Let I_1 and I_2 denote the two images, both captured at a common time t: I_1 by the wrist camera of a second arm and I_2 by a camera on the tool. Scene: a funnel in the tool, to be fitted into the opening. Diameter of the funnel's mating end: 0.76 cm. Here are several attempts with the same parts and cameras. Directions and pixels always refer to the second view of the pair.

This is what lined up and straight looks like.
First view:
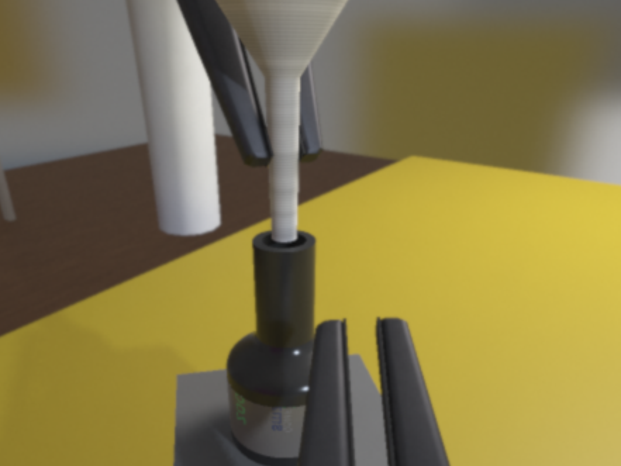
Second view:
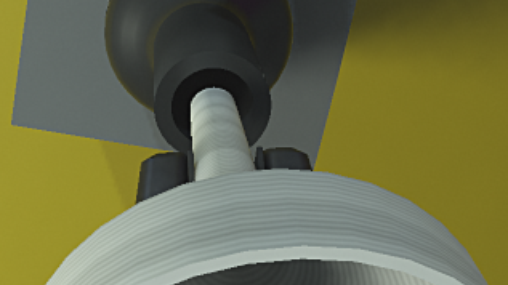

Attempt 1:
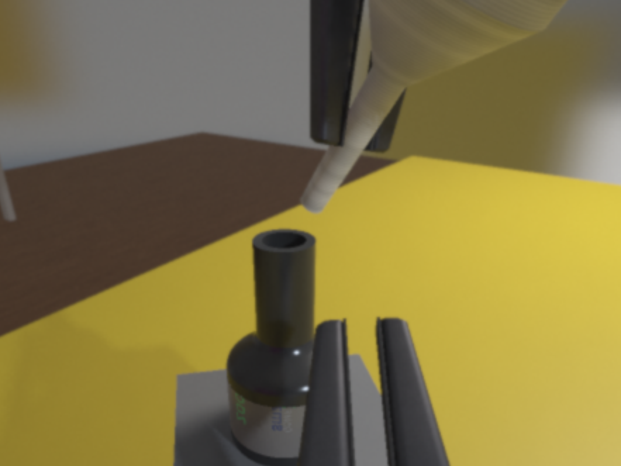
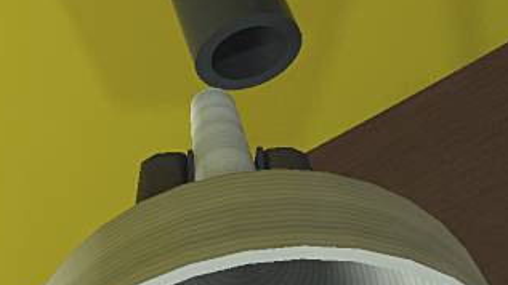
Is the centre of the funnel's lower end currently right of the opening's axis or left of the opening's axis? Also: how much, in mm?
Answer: left, 7 mm
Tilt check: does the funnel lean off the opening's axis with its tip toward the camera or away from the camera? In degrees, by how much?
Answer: away, 34°
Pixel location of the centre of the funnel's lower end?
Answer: x=213, y=109
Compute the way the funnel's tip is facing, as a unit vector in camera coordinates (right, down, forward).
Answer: [0.01, -0.34, 0.94]

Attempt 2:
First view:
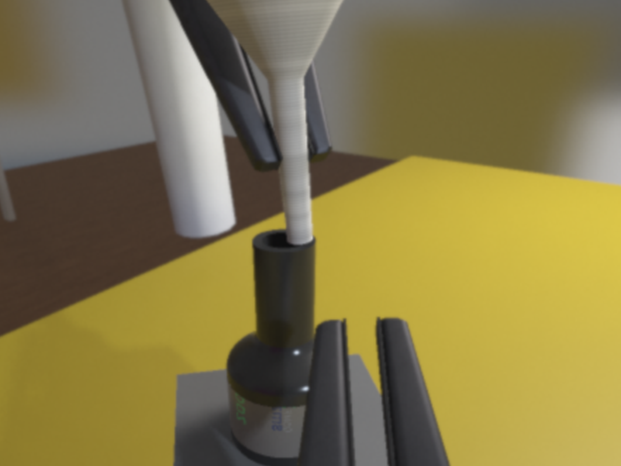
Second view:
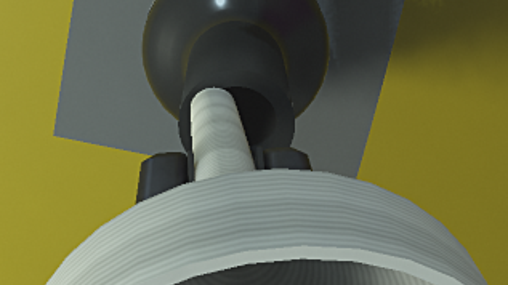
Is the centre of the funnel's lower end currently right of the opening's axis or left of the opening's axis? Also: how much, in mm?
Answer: left, 3 mm
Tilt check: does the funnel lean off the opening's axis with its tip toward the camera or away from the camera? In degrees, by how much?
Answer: toward, 1°
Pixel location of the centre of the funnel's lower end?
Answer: x=213, y=109
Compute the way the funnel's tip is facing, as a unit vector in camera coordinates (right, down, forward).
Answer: [0.01, -0.34, 0.94]

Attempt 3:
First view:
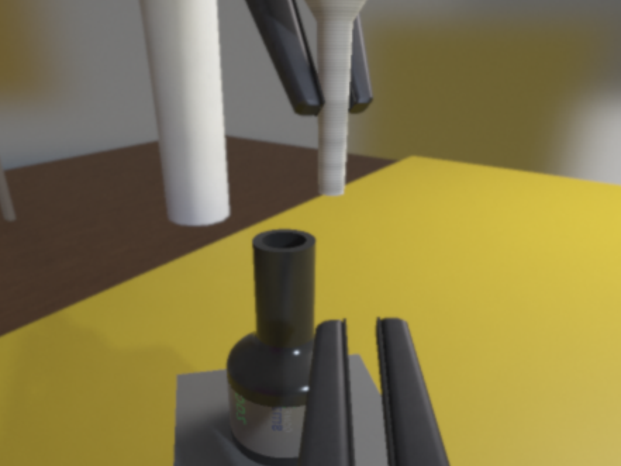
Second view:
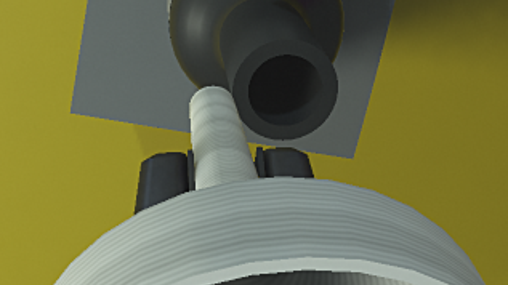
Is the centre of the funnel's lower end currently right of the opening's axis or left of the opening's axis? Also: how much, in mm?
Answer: left, 11 mm
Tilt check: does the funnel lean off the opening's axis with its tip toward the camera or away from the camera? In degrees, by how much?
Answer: toward, 1°
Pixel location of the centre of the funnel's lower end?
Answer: x=212, y=107
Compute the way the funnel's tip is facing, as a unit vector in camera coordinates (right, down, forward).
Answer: [0.00, -0.35, 0.94]

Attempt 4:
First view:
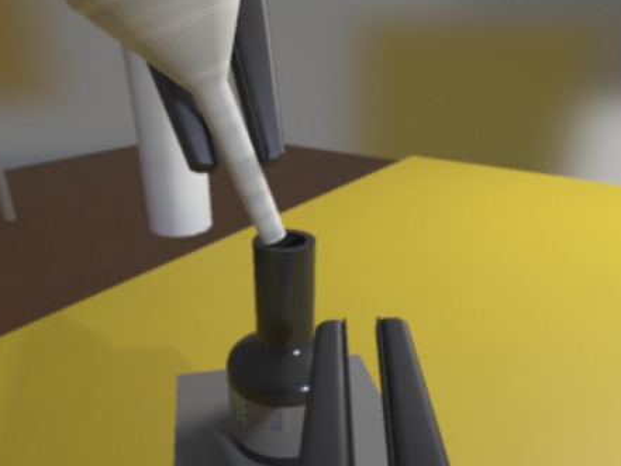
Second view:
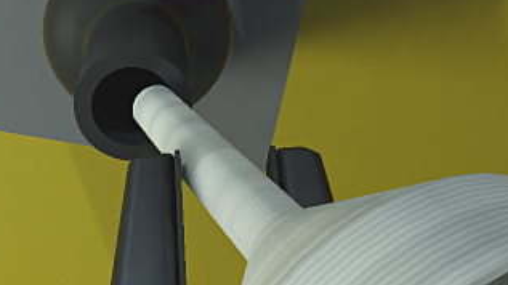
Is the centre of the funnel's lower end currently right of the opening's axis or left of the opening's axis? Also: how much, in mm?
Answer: right, 3 mm
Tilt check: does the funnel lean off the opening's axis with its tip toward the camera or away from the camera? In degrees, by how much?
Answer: toward, 2°
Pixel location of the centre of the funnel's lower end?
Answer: x=154, y=107
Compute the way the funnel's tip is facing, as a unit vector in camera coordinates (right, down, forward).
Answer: [-0.34, -0.35, 0.87]

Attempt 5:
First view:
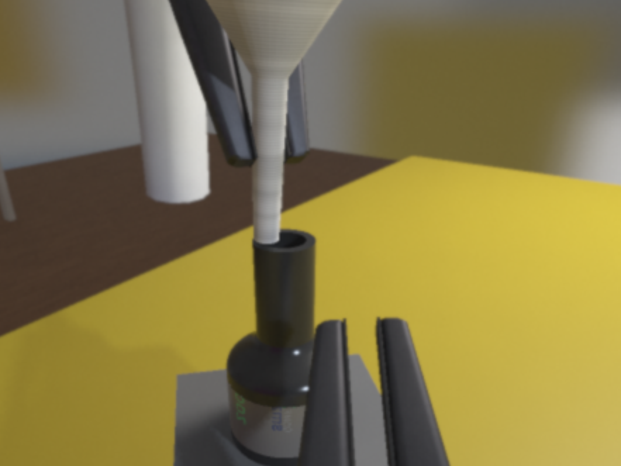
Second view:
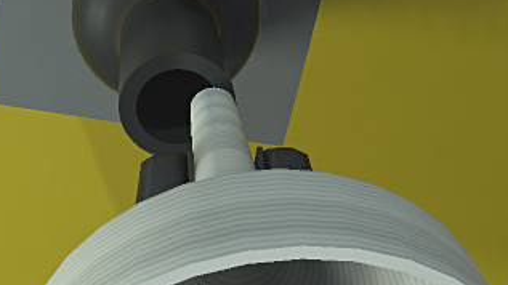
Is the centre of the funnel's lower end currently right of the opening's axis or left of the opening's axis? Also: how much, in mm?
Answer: right, 5 mm
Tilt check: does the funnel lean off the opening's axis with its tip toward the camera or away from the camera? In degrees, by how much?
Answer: away, 5°
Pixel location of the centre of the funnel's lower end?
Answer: x=213, y=109
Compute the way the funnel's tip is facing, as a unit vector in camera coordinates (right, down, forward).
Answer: [0.01, -0.34, 0.94]
